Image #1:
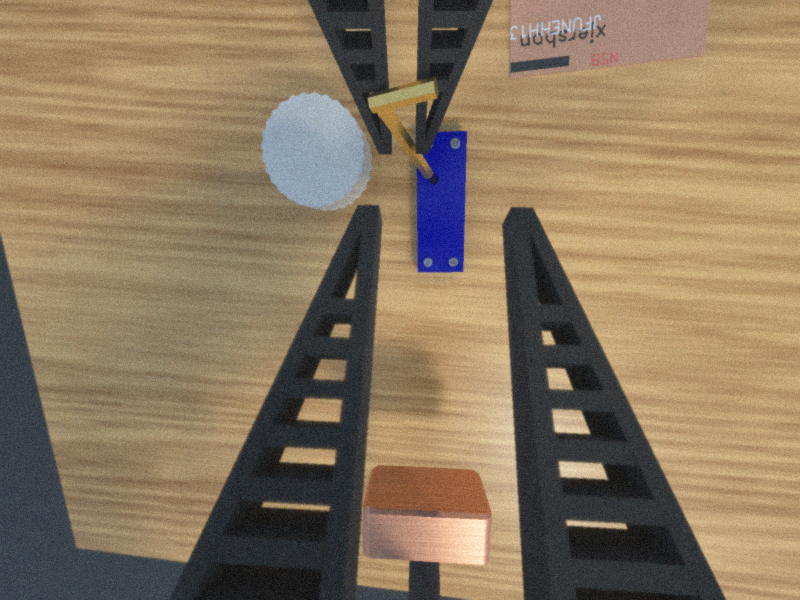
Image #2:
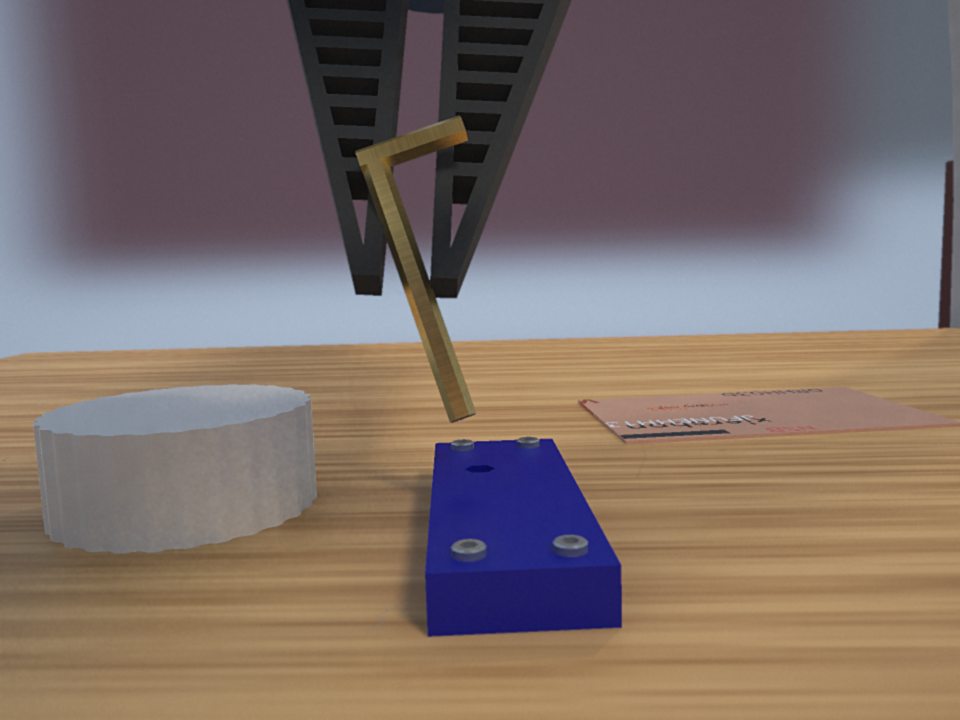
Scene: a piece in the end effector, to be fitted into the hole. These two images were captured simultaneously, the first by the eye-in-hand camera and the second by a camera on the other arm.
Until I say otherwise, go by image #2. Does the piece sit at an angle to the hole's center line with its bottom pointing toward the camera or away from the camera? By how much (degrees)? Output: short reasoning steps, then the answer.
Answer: If it were straight, the piece would be seen about 78° from end-on
It's seen about 91° from end-on
Its back end leans 91 - 78 = 13° away from the camera, so its bottom points toward the camera
Answer: 13 degrees toward

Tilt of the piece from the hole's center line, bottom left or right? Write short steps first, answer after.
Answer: Bottom at [463, 419]
50 mm back along its center line: [373, 162]
If it were straight, that would be at [453, 131]
The difference has a component of 84.5 px left
At about 5.65 px/mm, that's 84.5 / 5.65 = 15.0 mm
Its back end leans asin(15.0 / 50) = 17° that way, so its bottom points right
Answer: right

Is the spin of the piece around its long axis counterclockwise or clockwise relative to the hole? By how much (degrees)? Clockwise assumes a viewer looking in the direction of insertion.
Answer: 0 degrees
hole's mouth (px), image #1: [433, 179]
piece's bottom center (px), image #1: [428, 174]
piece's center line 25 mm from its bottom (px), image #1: [409, 146]
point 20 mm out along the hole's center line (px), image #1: [434, 169]
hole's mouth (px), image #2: [479, 468]
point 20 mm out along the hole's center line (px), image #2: [476, 358]
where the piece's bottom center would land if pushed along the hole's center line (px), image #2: [465, 468]
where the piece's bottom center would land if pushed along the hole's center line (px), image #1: [428, 178]

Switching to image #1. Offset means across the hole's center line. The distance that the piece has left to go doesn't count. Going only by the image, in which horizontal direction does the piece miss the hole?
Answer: Leftward
